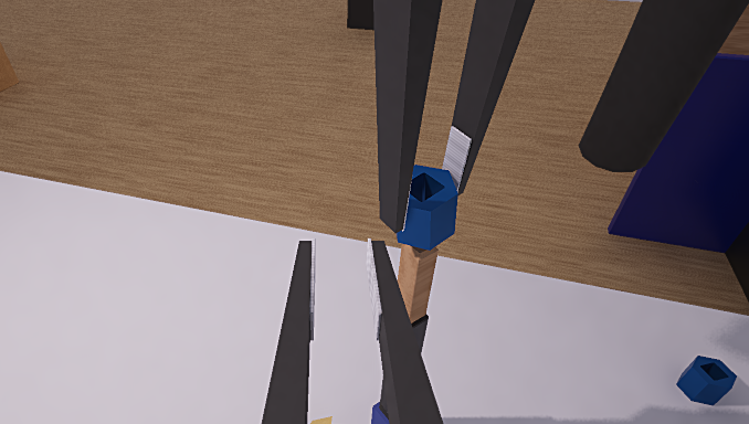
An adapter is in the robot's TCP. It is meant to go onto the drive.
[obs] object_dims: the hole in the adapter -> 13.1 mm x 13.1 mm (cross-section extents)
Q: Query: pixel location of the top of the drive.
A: (420, 244)
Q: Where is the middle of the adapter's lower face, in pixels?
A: (422, 226)
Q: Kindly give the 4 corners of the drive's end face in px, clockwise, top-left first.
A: (404, 242), (421, 234), (436, 246), (419, 255)
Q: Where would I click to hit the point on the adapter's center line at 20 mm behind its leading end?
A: (422, 194)
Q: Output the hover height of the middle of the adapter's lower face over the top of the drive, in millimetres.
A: 9.4 mm
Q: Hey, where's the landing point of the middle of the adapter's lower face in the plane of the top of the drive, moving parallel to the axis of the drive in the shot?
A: (420, 242)
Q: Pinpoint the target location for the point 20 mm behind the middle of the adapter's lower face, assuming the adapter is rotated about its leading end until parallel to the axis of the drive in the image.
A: (428, 190)
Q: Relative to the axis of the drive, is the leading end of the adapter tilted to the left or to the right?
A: Right
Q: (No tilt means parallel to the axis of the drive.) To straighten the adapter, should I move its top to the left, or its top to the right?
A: Top to the right
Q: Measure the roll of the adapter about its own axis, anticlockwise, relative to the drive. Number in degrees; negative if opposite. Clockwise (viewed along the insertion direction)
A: 0
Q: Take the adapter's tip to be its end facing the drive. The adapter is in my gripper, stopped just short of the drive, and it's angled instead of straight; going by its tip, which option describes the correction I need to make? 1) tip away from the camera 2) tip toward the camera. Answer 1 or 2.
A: 2
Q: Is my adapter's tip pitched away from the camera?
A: Yes.
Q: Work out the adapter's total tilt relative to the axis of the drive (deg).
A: 11 deg
